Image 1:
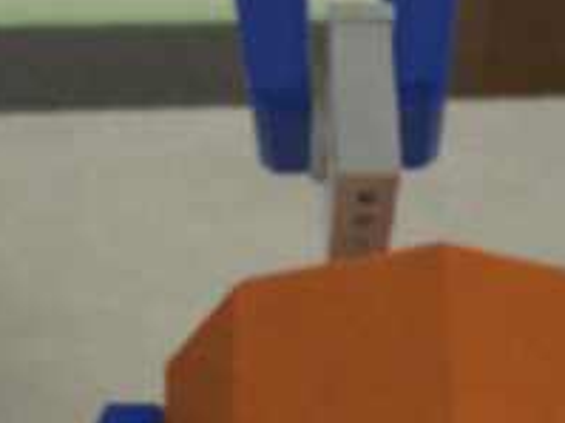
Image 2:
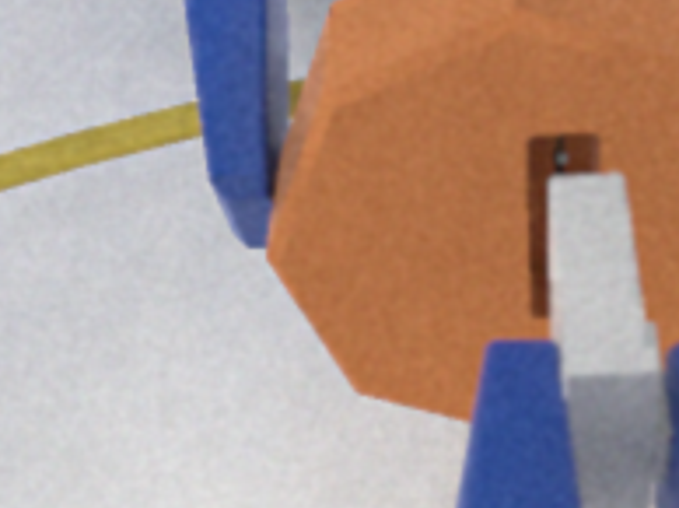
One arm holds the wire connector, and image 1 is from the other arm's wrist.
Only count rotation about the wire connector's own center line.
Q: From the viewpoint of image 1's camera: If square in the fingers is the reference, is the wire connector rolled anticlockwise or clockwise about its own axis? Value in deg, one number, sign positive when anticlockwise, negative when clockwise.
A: -5
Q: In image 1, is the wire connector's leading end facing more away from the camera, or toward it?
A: Toward
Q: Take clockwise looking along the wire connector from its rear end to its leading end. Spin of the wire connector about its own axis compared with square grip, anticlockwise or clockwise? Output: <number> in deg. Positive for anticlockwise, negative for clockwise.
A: 5
